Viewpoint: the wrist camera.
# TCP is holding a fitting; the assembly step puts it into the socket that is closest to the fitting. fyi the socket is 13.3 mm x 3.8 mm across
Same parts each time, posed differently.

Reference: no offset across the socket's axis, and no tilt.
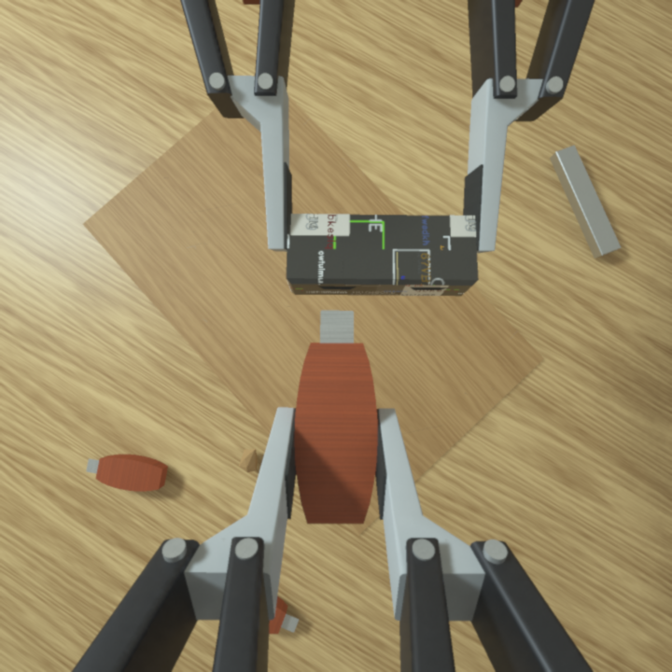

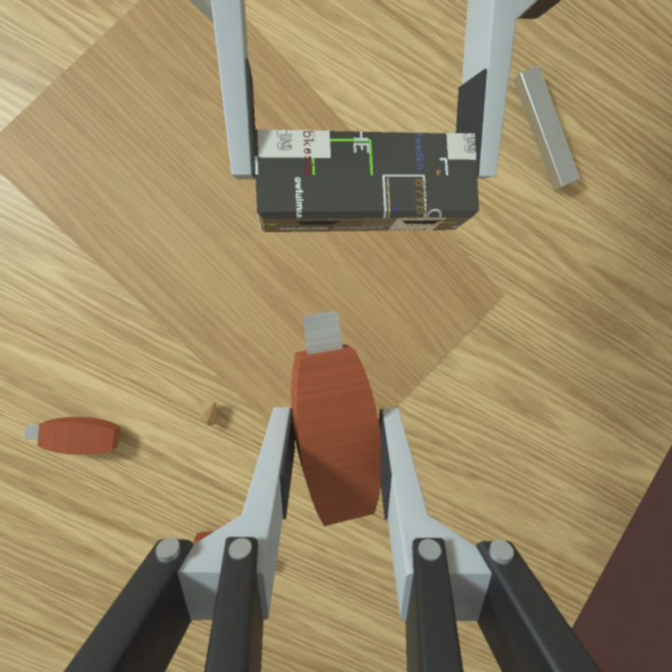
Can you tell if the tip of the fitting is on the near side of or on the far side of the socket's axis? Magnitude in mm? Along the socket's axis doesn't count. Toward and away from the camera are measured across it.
8.7 mm to the far side
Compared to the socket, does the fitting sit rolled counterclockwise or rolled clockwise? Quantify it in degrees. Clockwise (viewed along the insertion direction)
5° clockwise
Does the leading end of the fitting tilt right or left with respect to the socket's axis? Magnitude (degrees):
5° left
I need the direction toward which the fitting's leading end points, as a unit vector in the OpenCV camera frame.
[-0.12, -0.98, -0.15]

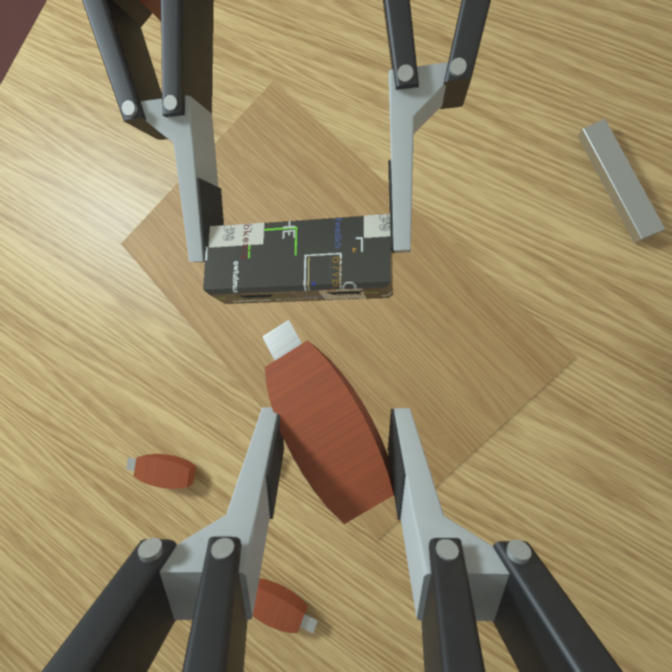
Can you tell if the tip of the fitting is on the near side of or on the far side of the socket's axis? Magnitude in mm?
3.5 mm to the far side
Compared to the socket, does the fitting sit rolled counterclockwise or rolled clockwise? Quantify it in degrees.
3° counterclockwise
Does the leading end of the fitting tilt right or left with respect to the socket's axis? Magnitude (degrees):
27° left
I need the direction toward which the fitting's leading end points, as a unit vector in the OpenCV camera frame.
[-0.48, -0.81, 0.33]

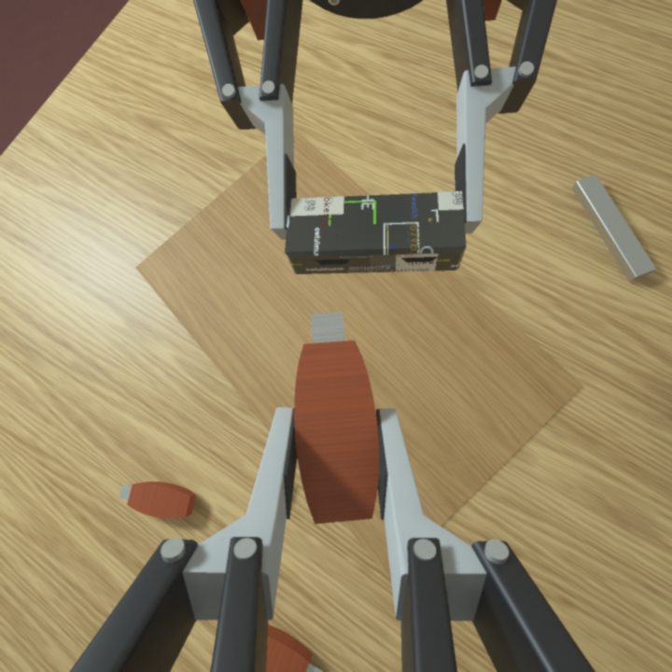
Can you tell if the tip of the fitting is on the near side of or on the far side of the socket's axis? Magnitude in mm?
0.2 mm to the far side
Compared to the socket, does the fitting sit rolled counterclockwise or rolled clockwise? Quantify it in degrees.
6° clockwise
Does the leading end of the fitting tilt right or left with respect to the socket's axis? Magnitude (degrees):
6° left
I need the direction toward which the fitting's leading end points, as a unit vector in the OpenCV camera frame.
[-0.08, -0.95, 0.30]

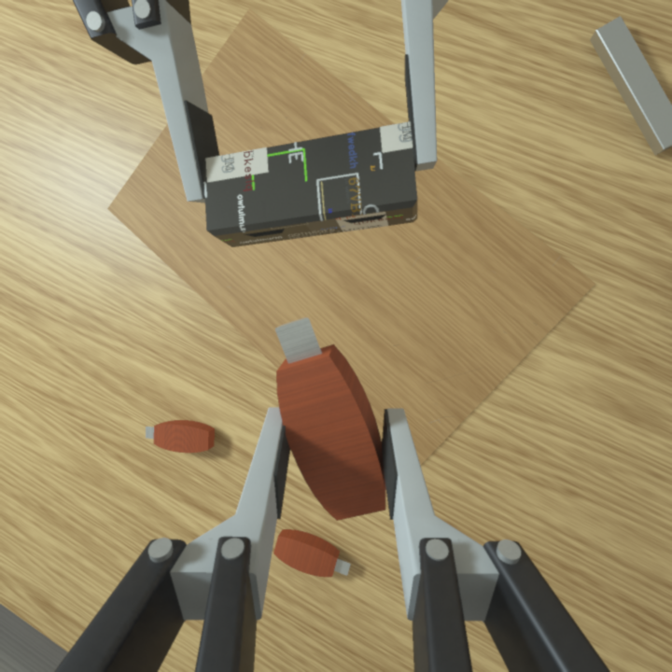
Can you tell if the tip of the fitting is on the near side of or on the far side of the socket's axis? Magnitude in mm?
2.4 mm to the near side
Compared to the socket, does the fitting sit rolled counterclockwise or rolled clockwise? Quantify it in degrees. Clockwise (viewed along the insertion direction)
0°
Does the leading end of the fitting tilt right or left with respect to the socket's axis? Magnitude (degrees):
17° left
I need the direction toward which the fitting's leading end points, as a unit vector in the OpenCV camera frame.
[-0.33, -0.92, -0.22]
